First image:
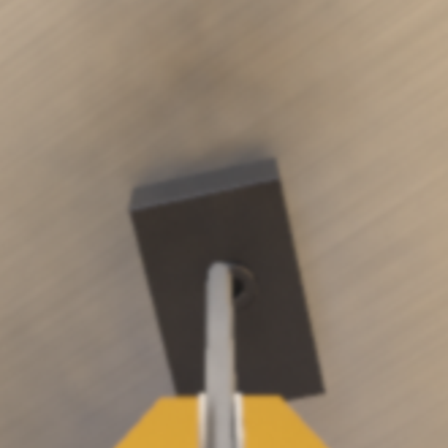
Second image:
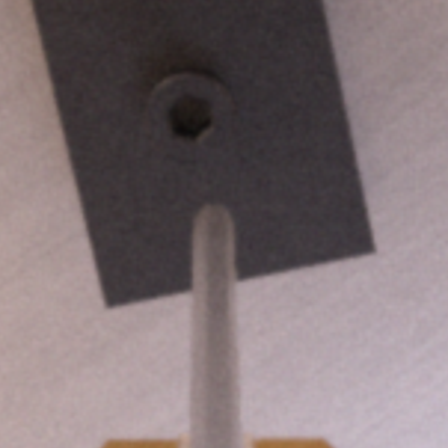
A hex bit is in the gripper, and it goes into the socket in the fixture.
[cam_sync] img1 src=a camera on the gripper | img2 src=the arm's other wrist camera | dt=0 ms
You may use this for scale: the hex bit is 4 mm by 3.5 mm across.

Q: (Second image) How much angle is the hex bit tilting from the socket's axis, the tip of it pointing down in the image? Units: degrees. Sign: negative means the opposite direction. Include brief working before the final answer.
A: Tip at [213, 221]
50 mm back along its center line: [215, 418]
If it were straight, that would be at [210, 396]
The difference has a component of 22.4 px down in the image
At about 12.08 px/mm, that's 22.4 / 12.08 = 1.9 mm
Its rear end leans asin(1.9 / 50) = 2° that way, so its tip points up in the image
Answer: -2
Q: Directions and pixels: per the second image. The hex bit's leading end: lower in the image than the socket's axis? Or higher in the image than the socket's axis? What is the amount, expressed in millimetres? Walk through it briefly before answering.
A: Tip at [213, 221], socket at [189, 119]
Gap along the axis ≈ 11.9 mm
Pushed straight in, it lands at [214, 190]
Its miss has a component of 71.5 px down in the image
Scale that way ≈ 9.12 px/mm
Offset = 71.5 / 9.12 = 7.8 mm
Answer: 7.8 mm lower
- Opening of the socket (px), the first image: [231, 289]
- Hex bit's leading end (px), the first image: [219, 272]
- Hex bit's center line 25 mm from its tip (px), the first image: [219, 318]
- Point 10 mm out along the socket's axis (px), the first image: [232, 308]
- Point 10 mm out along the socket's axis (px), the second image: [188, 141]
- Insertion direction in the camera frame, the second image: [0.03, -0.23, 0.97]
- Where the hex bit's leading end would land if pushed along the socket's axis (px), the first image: [218, 251]
